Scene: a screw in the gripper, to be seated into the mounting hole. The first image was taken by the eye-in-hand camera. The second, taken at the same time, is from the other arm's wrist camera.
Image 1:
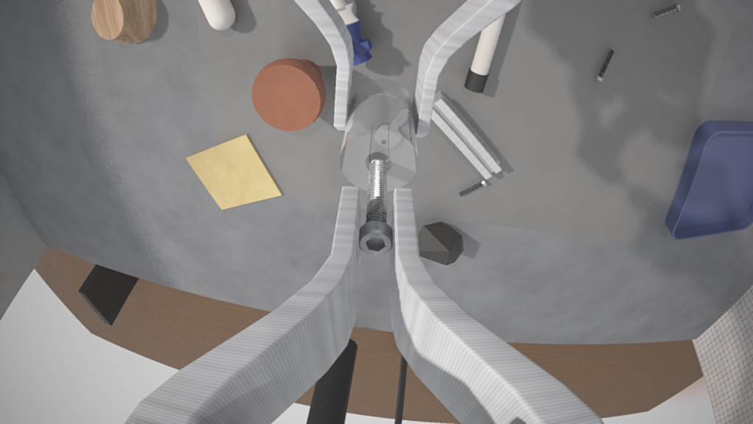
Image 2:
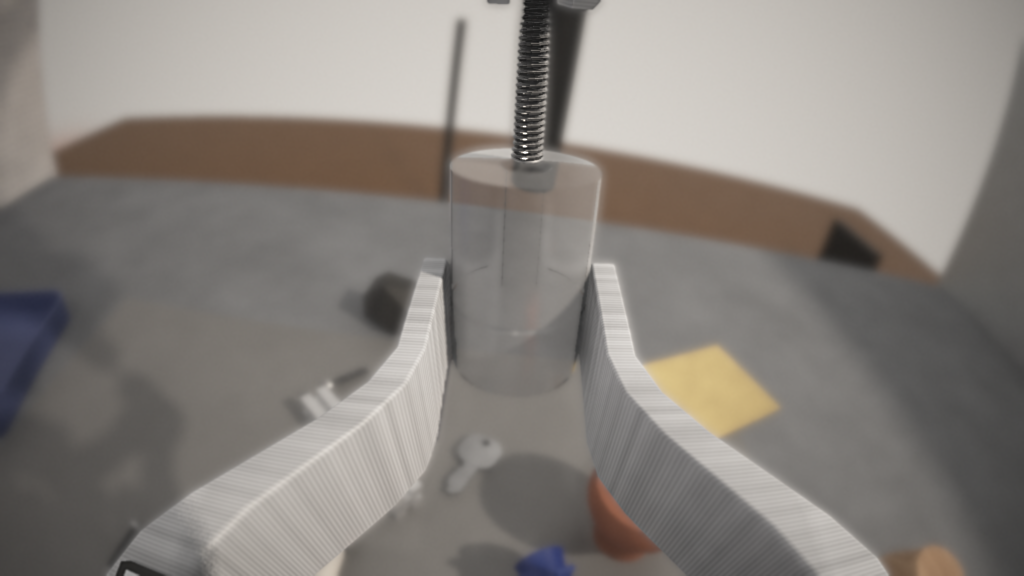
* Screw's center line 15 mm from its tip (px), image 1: (376, 205)
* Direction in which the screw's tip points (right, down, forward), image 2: [-0.04, 0.81, 0.58]
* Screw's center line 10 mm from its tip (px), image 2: (532, 76)
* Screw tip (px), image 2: (527, 158)
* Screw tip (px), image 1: (378, 165)
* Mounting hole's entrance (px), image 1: (378, 163)
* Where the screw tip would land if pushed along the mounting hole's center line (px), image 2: (526, 164)
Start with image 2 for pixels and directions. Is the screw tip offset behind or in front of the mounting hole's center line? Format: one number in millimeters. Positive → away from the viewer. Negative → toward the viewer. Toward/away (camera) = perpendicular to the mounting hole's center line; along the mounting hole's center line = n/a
0
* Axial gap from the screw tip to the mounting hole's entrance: 1 mm
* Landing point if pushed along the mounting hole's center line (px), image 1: (378, 163)
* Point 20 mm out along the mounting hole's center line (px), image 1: (376, 226)
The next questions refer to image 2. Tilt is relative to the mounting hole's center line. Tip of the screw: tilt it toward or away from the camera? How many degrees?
Toward, 6°
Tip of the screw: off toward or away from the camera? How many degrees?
Away, 6°
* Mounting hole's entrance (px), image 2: (526, 165)
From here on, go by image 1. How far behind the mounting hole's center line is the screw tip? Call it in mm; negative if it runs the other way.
0
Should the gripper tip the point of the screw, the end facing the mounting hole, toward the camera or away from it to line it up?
Toward the camera
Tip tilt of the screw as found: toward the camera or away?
As found, the tip is tilted 6° away from the camera.
